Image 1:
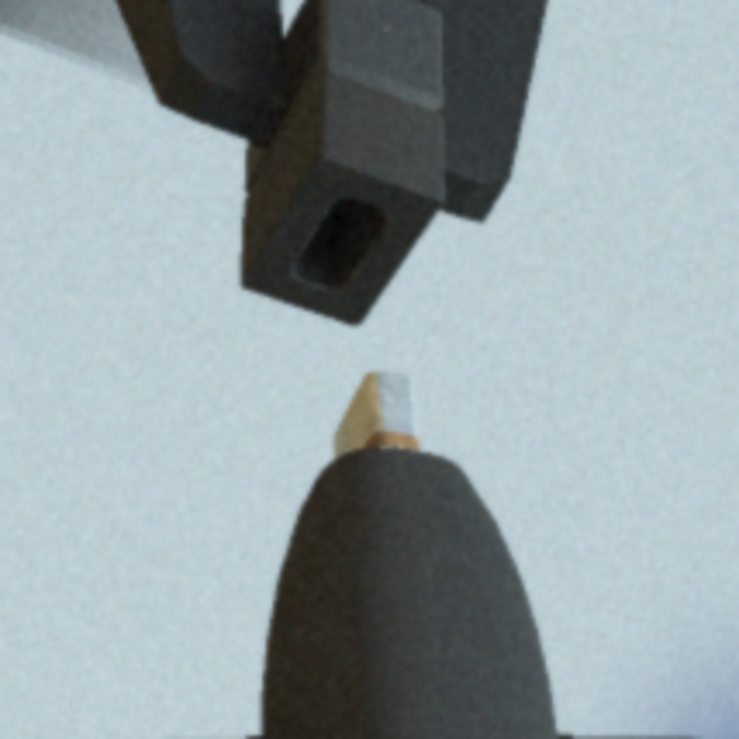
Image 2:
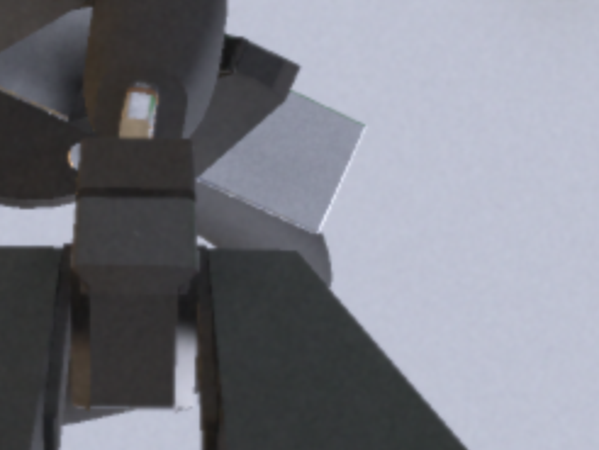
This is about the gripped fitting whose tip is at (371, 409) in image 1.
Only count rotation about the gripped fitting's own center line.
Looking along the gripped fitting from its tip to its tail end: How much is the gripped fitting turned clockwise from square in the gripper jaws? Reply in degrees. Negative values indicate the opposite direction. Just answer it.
-21
